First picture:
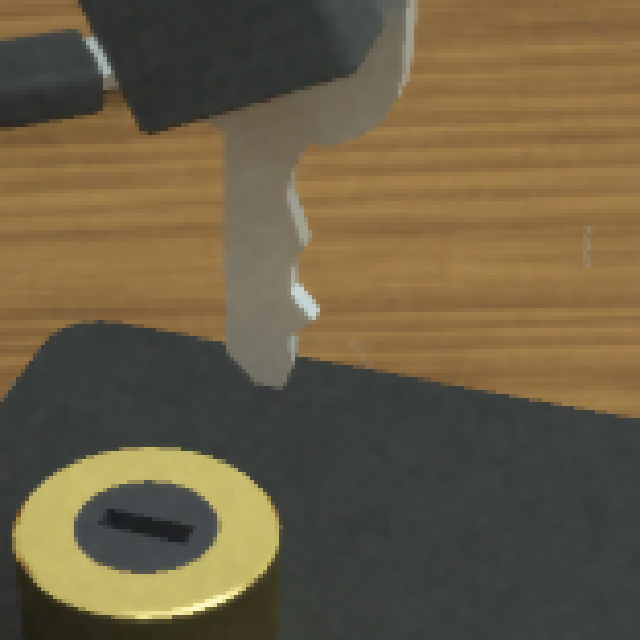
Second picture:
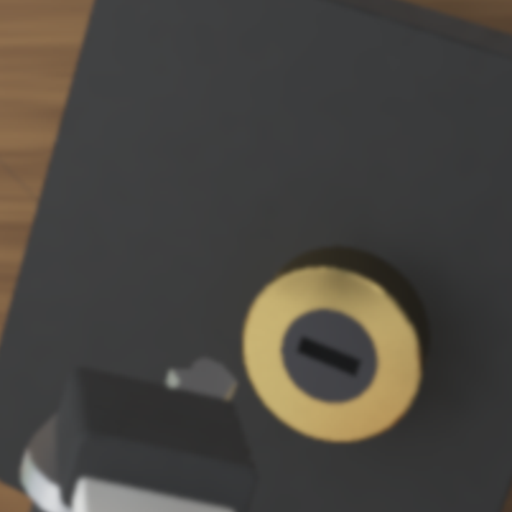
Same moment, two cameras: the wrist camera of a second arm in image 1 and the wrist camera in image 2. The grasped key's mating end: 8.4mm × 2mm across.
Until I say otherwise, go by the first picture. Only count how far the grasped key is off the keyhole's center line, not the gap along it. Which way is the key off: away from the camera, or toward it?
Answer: toward

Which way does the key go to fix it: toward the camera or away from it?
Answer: Away from the camera, 4.6 mm.

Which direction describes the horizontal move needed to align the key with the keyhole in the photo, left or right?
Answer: Left
